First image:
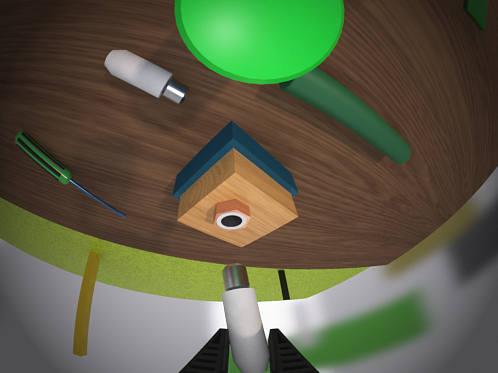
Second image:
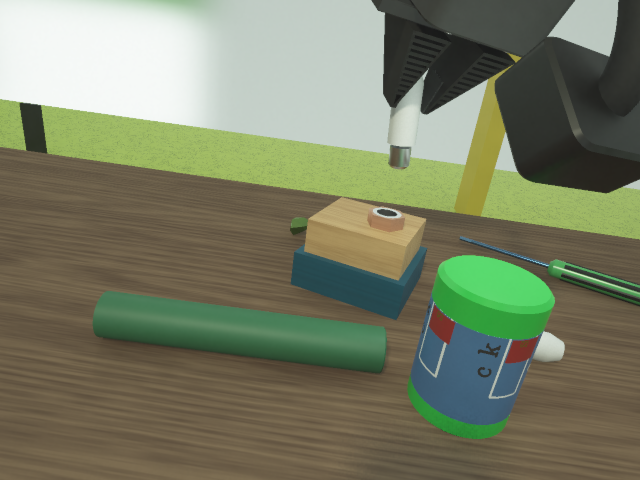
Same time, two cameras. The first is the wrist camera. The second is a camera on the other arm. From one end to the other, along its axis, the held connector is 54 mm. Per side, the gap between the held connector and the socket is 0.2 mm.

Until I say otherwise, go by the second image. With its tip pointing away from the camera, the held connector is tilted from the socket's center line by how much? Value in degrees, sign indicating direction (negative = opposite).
2.7

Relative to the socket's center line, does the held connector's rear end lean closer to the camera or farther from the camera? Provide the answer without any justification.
Closer

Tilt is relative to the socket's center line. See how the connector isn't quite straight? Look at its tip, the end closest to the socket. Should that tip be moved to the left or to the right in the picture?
Left

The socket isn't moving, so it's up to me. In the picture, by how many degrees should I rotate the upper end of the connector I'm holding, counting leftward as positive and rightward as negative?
-4.1°
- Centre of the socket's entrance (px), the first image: (231, 221)
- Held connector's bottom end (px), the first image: (233, 266)
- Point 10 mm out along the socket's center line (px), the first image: (232, 236)
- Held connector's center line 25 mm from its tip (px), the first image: (242, 314)
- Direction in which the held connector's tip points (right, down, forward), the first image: [-0.19, -0.71, 0.68]
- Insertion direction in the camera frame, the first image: [-0.11, -0.71, 0.69]
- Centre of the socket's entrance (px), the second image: (387, 212)
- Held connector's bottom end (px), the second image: (398, 167)
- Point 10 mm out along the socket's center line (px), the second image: (390, 197)
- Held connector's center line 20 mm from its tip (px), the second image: (402, 132)
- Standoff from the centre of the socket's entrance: 28.7 mm
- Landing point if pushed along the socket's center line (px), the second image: (388, 213)
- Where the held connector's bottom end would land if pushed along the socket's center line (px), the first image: (230, 220)

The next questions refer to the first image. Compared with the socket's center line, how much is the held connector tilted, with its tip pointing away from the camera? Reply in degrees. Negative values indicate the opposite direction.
0.0
